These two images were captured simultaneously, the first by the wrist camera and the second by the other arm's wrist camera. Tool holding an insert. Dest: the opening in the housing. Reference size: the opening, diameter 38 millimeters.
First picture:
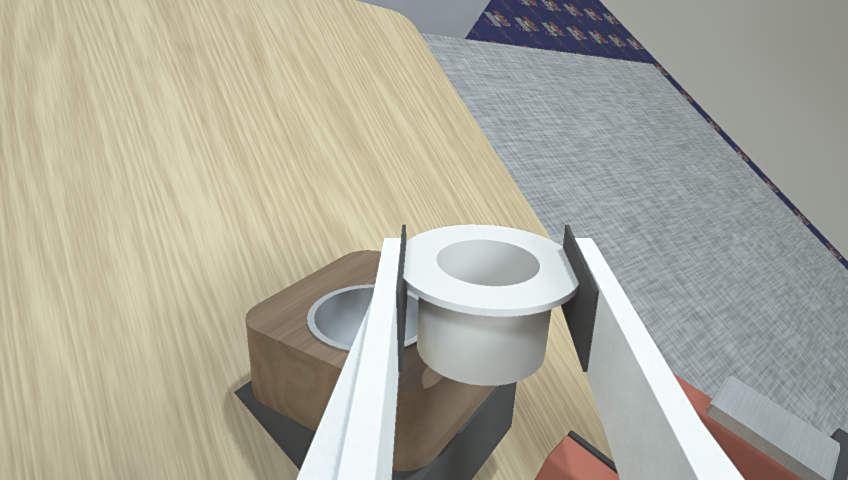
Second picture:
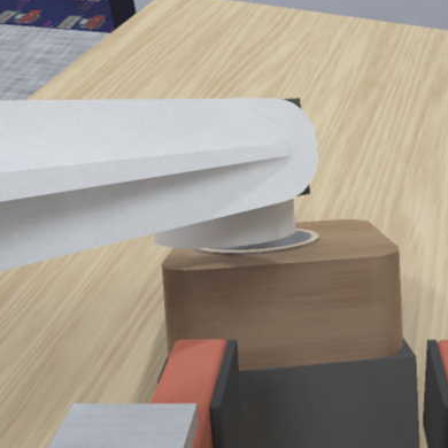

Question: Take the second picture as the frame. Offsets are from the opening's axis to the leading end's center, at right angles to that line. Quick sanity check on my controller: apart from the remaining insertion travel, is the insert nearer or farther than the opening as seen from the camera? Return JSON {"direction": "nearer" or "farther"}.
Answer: {"direction": "nearer"}
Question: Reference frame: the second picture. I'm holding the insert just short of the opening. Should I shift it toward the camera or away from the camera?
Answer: I should shift it away from the camera.
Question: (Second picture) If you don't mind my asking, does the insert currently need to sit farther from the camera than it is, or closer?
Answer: farther
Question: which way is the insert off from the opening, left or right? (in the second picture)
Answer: left
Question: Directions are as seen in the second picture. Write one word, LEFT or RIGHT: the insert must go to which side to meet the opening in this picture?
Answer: RIGHT
